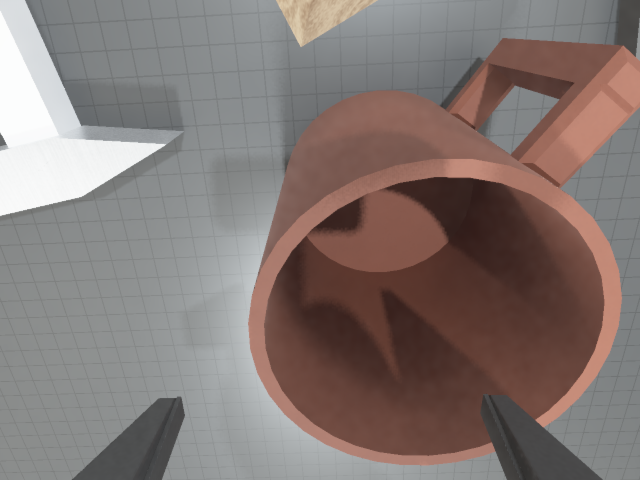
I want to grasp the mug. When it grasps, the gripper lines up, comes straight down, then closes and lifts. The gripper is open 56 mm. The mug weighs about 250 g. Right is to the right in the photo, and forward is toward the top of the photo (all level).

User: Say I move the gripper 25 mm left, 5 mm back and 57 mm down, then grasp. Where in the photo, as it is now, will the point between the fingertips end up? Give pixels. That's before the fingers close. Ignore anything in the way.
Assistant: (246, 278)

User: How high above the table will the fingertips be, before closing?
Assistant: 62 mm

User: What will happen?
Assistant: It's held firmly, and lifts cleanly.

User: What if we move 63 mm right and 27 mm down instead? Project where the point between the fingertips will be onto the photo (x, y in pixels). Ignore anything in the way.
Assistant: (594, 323)

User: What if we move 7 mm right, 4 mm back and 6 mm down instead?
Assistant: (366, 398)
